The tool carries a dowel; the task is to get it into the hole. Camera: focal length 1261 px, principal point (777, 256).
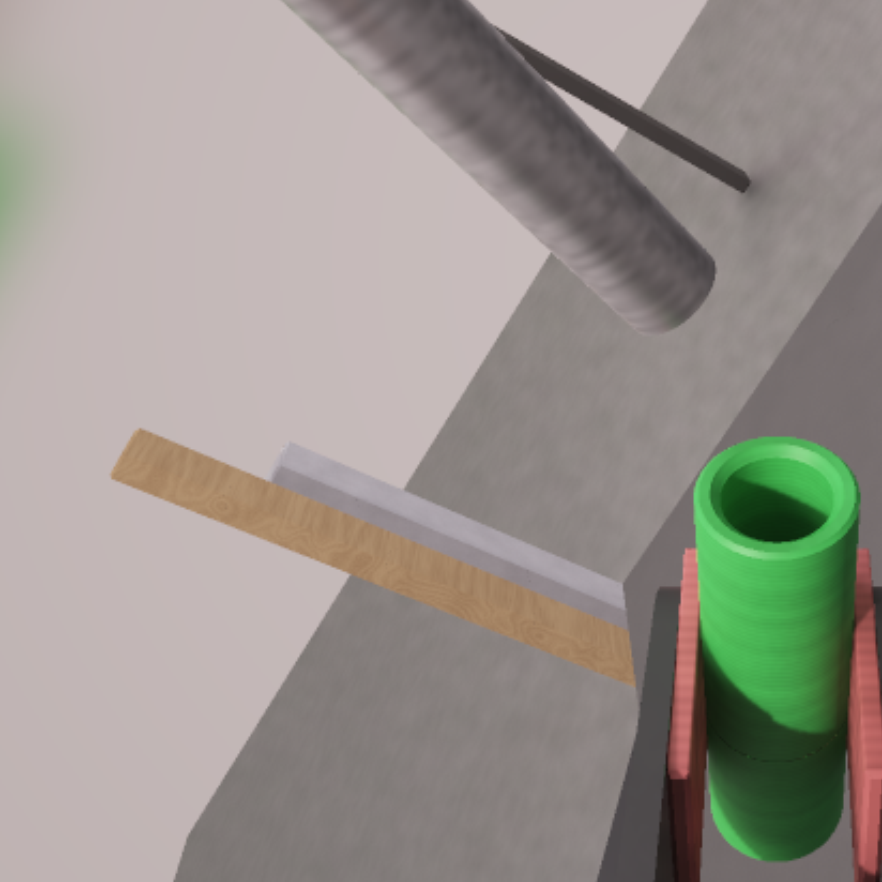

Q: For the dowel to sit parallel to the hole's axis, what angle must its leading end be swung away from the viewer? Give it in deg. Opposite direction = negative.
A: -7.4
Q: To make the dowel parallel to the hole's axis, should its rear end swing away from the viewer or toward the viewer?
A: away
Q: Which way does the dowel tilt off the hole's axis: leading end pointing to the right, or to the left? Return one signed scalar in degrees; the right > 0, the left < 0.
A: +32.7
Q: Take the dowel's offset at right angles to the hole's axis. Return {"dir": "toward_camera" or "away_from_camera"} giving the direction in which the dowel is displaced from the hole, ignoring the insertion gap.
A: {"dir": "away_from_camera"}
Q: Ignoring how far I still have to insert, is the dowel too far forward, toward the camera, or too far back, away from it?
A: It's too far back.
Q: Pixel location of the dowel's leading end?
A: (671, 291)
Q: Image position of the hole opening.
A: (777, 491)
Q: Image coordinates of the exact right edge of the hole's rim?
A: (834, 489)
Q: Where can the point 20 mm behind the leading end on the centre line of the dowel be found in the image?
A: (504, 125)
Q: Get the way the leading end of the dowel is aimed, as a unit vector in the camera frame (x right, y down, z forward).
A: [0.53, 0.59, 0.60]
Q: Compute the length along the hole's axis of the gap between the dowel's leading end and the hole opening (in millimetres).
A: 13.5
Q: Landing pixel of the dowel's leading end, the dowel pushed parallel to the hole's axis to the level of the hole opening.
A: (679, 417)
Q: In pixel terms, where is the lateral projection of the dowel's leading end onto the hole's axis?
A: (777, 362)
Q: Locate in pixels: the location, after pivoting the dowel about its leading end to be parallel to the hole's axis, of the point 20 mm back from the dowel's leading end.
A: (657, 64)
